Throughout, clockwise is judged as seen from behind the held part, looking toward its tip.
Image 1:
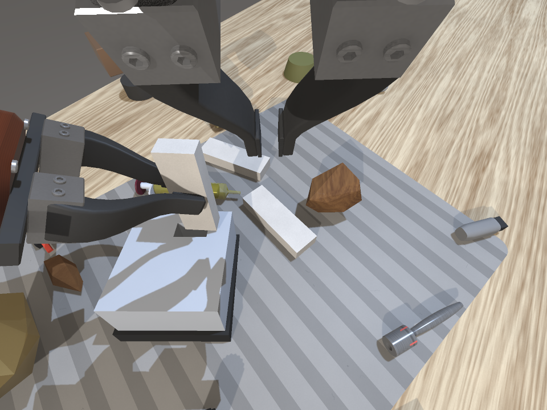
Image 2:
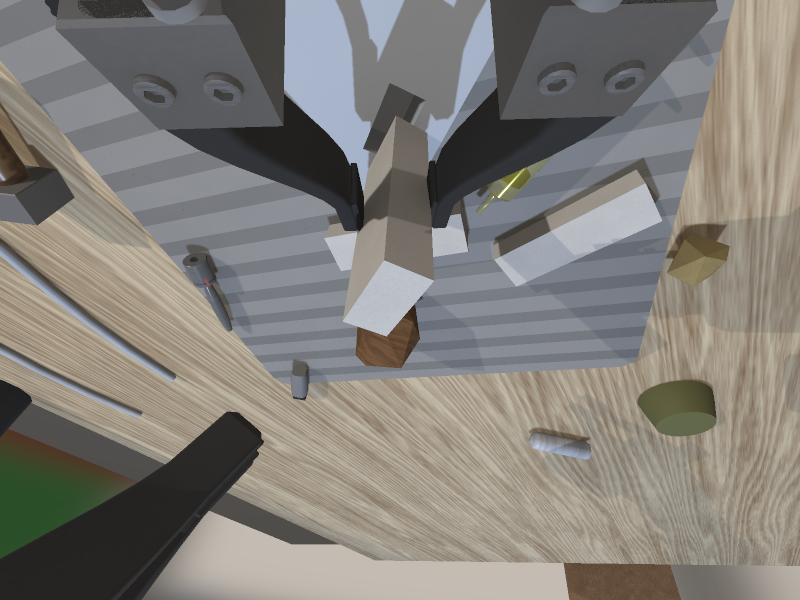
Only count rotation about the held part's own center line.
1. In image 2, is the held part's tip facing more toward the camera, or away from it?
Away
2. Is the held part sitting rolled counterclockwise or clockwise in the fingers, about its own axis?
Clockwise
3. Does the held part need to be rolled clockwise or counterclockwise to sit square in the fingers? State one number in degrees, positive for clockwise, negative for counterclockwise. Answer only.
-29
